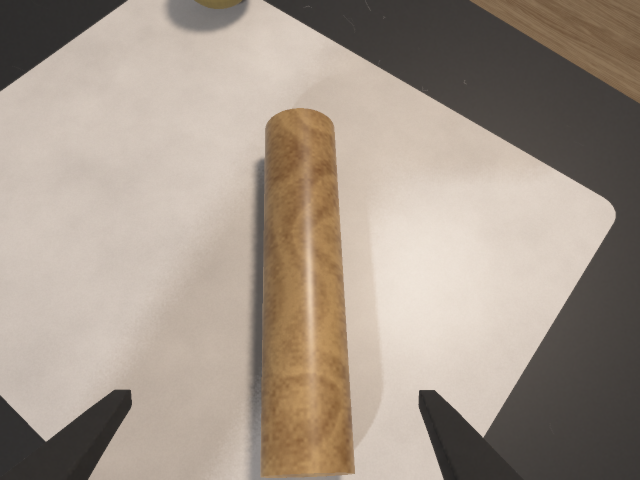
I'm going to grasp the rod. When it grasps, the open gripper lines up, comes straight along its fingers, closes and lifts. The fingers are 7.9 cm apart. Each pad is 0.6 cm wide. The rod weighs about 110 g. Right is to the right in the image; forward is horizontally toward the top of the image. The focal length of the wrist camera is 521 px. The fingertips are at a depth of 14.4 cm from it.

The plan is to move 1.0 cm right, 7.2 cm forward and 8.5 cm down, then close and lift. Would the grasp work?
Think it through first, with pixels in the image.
Open fingertips: [231, 273] and [394, 274]
Their height above the table: 1.3 cm
Way in: clear.
The fingers overlap it by 3.4 cm from their tips.
Width at the pads: 3.7 cm
Once gripped, the pads press on it head-on.
Weight: about 110 g
Center of mass: [303, 276]
The pads can hold that.
Answer: Yes

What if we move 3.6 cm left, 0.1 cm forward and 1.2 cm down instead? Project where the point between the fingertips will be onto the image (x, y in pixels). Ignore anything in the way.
[155, 399]
